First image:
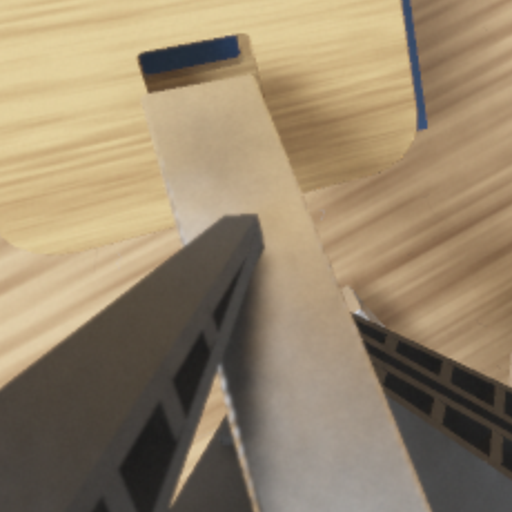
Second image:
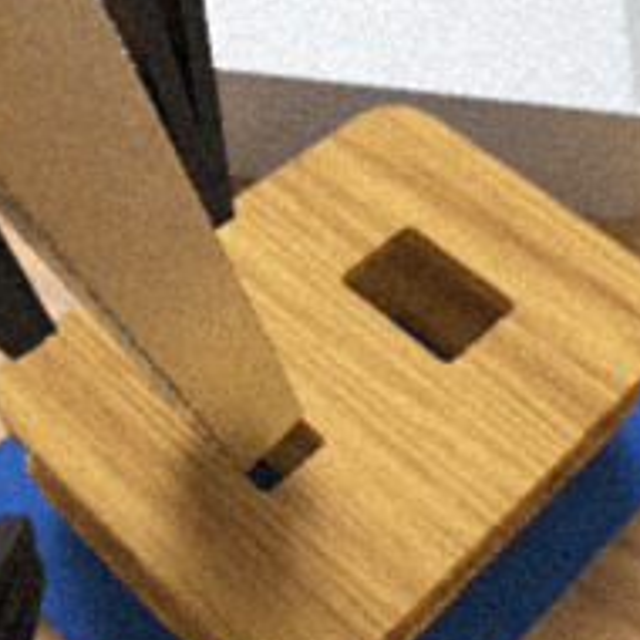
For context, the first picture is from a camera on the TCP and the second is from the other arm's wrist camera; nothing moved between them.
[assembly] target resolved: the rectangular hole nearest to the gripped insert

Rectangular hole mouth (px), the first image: [203, 79]
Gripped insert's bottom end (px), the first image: [205, 113]
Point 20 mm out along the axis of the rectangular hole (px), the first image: [222, 125]
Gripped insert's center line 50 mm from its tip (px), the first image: [285, 349]
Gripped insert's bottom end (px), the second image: [235, 405]
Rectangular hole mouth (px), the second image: [256, 431]
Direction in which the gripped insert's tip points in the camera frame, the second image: [0.14, 0.29, 0.95]
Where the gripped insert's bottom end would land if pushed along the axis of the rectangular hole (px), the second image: [237, 434]
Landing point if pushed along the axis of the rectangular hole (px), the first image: [198, 95]

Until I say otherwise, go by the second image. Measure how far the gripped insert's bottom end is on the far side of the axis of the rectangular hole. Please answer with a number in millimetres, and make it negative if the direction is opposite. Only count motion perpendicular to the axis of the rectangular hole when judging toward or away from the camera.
0

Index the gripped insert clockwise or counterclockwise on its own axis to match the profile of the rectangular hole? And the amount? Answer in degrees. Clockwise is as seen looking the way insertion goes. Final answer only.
Counterclockwise, 1.2°

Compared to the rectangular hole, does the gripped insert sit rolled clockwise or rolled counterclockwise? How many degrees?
Clockwise, 1.2°

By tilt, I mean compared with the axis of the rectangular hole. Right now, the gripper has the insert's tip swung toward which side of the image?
Right

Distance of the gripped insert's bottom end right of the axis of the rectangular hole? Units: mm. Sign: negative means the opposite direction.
-3

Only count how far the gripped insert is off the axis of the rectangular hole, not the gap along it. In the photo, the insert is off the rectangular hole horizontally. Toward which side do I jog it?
The right side

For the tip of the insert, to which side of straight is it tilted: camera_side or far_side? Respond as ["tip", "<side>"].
["tip", "far_side"]

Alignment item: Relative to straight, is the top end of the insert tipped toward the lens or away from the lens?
The top end is tipped 10.4° toward the lens.

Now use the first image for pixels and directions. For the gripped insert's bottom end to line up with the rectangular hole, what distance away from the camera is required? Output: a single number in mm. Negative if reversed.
-2
